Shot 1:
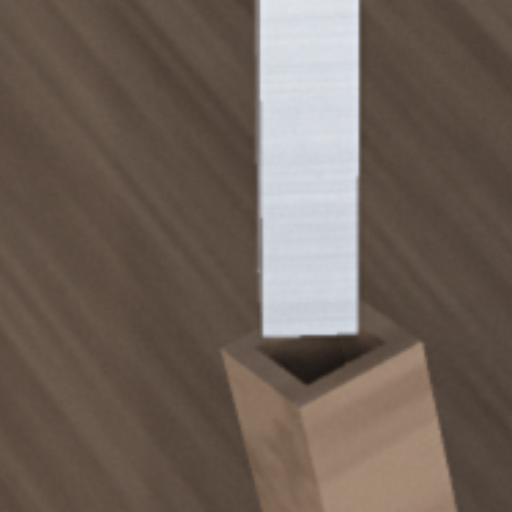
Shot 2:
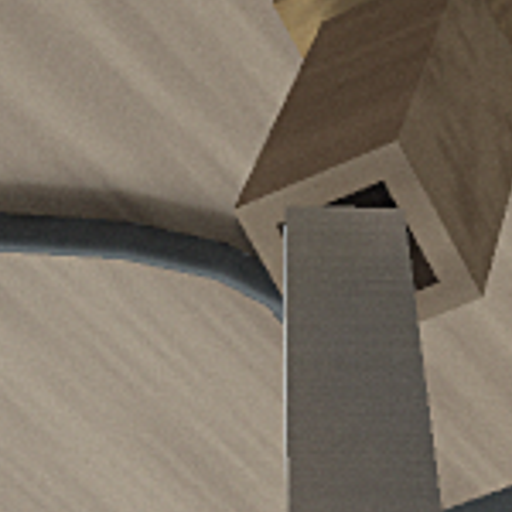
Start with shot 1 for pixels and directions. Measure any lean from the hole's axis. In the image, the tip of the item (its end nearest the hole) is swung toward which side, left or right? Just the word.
left

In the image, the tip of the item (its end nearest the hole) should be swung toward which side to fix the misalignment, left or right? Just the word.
right

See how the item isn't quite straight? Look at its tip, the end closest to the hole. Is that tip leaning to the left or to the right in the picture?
Left

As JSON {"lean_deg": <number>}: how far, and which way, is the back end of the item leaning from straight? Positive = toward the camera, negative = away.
{"lean_deg": -4}

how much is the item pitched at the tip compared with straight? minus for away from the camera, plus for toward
+4°

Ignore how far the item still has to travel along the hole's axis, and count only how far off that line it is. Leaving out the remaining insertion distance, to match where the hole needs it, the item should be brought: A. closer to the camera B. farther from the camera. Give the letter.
A

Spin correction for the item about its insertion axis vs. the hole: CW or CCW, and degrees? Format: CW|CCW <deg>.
CCW 29

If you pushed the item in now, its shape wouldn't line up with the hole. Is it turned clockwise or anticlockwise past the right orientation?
It's turned clockwise past it.
